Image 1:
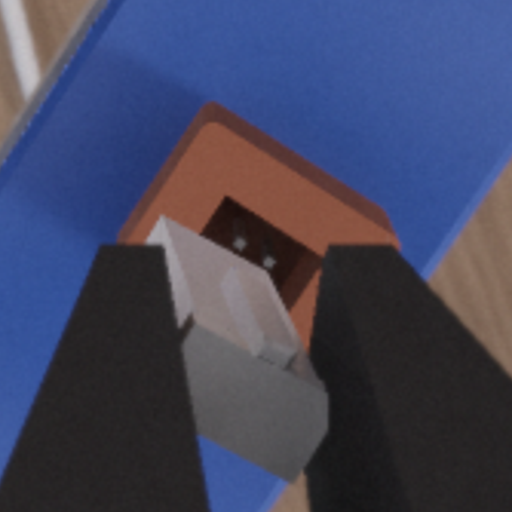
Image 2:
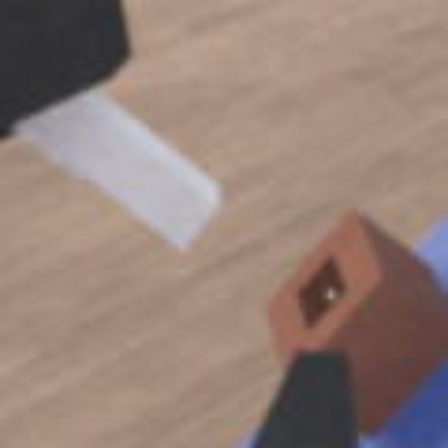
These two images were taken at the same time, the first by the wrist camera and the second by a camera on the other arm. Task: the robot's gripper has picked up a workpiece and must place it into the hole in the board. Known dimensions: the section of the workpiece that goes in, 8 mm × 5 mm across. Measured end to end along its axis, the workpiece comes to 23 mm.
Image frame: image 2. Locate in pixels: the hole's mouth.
(320, 291)
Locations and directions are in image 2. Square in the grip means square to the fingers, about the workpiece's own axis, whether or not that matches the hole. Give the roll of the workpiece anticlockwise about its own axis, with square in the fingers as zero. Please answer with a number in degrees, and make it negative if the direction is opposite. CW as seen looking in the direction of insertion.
-29
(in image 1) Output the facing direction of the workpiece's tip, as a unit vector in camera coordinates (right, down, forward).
[0.00, -0.16, 0.99]
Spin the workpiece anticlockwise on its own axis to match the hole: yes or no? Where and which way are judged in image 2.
No
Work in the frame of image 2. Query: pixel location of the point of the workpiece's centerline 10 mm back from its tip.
(115, 150)
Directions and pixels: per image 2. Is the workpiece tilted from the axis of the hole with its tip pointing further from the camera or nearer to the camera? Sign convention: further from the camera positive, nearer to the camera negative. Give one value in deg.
-8
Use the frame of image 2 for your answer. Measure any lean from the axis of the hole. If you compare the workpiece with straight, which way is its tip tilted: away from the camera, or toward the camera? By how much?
Toward the camera, 8 degrees
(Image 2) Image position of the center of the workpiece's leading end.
(202, 219)
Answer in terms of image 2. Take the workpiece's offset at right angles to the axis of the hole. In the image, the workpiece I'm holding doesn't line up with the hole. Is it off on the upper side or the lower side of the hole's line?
lower
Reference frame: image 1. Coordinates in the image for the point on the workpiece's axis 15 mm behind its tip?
(225, 353)
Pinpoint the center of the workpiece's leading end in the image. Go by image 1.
(194, 274)
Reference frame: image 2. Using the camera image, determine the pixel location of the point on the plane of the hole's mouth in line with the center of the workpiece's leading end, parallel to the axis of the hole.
(331, 311)
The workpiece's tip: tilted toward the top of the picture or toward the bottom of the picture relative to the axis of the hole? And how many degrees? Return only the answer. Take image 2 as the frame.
2° down
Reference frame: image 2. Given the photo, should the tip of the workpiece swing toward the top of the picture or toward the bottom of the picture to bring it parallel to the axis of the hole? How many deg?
2° up
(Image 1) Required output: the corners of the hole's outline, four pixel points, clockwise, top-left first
(226, 194), (325, 258), (283, 321), (184, 256)
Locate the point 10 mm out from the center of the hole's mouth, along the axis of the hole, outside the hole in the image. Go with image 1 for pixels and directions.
(258, 290)
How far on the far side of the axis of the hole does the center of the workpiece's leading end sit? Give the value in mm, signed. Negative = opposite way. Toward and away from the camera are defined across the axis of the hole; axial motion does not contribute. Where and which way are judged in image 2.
-4.8
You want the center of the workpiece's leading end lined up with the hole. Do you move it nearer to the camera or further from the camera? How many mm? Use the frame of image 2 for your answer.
4.8 mm further
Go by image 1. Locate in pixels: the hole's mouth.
(255, 257)
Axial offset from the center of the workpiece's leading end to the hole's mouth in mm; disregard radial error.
15.3 mm
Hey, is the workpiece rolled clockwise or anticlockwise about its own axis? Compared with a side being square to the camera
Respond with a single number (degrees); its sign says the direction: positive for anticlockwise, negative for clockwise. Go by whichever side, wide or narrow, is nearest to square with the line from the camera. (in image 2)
-12
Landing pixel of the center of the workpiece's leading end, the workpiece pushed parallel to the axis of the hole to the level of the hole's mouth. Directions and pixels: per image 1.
(195, 226)
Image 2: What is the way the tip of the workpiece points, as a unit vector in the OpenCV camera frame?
[0.77, 0.62, 0.13]
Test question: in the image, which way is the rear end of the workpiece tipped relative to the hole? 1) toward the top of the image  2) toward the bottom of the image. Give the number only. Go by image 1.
2
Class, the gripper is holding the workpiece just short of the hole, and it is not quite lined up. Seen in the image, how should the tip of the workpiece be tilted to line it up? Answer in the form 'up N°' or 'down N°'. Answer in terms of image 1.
down 5°
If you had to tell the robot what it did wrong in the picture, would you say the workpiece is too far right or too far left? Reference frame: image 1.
I'd say it's too far left.
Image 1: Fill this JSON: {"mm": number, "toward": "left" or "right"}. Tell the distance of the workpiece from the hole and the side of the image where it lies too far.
{"mm": 4.3, "toward": "left"}
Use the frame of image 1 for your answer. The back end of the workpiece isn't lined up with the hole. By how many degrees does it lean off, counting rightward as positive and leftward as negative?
+7°
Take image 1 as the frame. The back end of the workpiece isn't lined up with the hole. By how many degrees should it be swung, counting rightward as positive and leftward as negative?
-7°
